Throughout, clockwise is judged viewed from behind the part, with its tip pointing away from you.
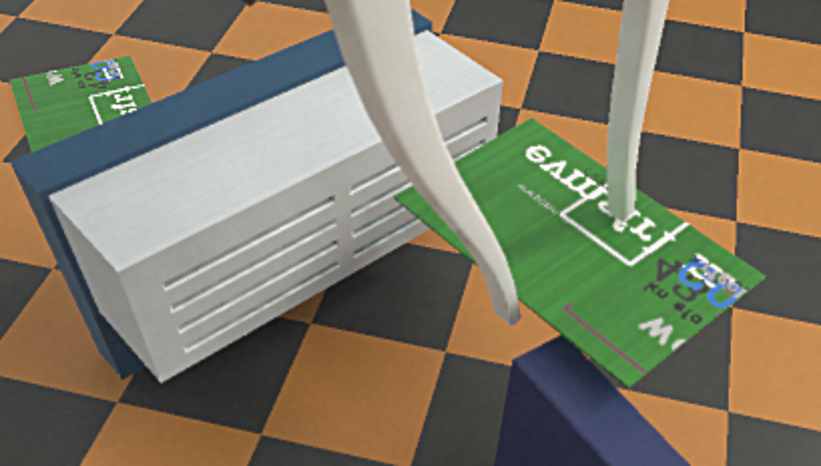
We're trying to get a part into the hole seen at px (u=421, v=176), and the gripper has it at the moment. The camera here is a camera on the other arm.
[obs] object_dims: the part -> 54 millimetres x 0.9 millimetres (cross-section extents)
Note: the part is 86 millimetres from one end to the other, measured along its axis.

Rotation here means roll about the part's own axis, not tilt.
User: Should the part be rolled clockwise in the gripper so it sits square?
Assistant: no
